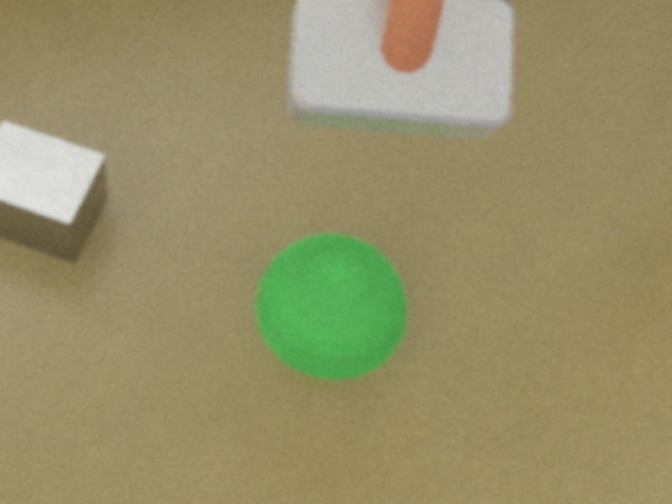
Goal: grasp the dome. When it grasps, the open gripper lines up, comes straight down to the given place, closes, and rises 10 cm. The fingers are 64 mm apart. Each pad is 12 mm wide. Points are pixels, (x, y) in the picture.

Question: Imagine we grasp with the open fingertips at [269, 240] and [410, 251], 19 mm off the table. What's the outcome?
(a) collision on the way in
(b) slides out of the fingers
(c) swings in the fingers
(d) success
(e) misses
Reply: b
